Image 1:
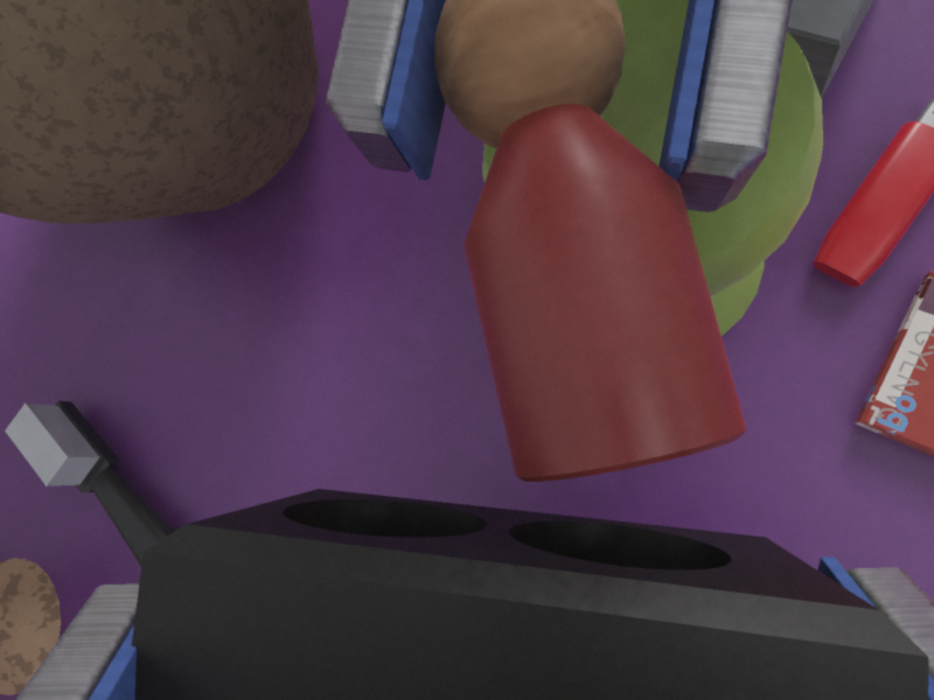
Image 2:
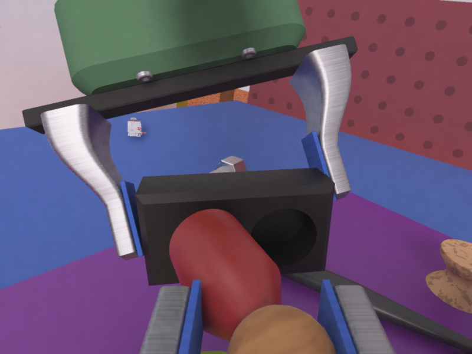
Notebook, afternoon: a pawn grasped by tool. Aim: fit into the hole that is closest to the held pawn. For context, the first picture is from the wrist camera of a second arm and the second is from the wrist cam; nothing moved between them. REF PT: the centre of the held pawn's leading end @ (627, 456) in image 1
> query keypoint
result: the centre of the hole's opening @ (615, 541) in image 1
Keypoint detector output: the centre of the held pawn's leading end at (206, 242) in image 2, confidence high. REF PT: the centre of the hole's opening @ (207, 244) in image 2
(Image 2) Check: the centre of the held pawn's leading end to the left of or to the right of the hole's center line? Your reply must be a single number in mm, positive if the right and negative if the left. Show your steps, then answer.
Leading end at (206, 242), hole at (207, 244)
Gap along the axis ≈ 9.0 mm
Pushed straight in, it lands at (205, 225)
Its miss has a component of 1.1 px to the left
Scale that way ≈ 3.27 px/mm
Offset = 1.1 / 3.27 = 0.3 mm
=> -0.3

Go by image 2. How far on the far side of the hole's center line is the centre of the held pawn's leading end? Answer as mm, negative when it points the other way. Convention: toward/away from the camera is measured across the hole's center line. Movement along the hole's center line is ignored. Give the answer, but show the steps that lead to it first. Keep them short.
Image 2: leading end at (206, 242), hole at (207, 244)
Image 1: leading end at (627, 456), hole at (615, 541)
Let g be the gap along the axis, d the offset away from image 2's camera, and s the offset to the right in image 2
s ≈ -0.3 mm
In image 2 it looks -0.4 mm out along the axis: 0.57 g + 0.82 d = -0.4
In image 1 it looks 7.7 mm out along the axis: 0.98 g + 0.18 d - 0.01 s = 7.7
Solving: g = 9.1 mm, d = -6.8 mm
=> -6.8

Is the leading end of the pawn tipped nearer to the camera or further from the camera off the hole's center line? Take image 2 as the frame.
further
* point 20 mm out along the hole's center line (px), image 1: (626, 346)
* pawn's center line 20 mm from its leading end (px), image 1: (576, 250)
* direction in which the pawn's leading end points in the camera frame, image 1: [0.22, 0.97, -0.12]
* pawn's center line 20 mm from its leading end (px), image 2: (234, 287)
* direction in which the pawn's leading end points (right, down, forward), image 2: [-0.40, -0.33, 0.86]
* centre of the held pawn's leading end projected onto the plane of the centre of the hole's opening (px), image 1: (622, 555)
